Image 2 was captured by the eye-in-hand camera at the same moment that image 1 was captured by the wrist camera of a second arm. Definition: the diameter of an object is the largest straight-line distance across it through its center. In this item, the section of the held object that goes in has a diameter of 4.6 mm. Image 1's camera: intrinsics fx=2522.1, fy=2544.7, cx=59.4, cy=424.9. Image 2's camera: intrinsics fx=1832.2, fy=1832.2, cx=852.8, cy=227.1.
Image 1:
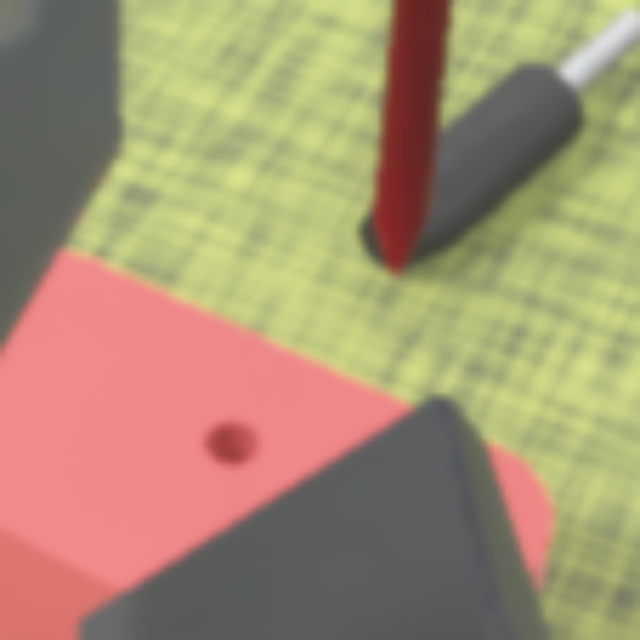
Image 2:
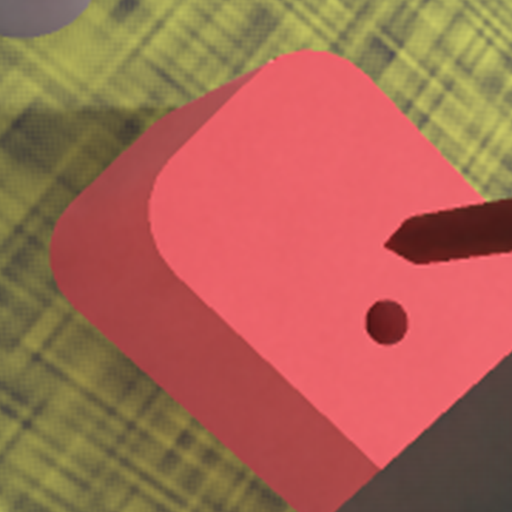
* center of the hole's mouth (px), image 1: [232, 443]
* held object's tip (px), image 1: [394, 275]
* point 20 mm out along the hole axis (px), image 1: [240, 284]
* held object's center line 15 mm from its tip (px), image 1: [409, 127]
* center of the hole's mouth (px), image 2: [386, 322]
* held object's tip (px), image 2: [387, 245]
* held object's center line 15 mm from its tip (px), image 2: [461, 233]
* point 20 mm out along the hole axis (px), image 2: [476, 303]
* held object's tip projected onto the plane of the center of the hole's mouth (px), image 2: [285, 274]
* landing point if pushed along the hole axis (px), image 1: [372, 467]

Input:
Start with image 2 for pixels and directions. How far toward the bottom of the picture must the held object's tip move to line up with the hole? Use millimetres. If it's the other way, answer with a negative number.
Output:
8

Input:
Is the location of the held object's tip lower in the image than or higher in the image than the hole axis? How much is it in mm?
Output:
8 mm higher

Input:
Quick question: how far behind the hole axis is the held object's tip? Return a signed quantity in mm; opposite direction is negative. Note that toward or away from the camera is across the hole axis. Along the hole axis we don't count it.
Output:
-10

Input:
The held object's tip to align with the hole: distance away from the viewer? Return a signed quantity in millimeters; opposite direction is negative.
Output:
10

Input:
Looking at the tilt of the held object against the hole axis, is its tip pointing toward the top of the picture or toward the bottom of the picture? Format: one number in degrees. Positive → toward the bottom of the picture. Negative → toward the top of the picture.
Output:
-3

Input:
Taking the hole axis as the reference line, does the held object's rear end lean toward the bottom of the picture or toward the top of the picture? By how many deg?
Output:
3 degrees down

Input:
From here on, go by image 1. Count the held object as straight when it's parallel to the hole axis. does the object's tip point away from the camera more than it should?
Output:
no

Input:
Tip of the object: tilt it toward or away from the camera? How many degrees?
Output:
Away, 3°

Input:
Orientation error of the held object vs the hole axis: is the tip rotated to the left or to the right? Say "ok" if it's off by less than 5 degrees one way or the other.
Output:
ok
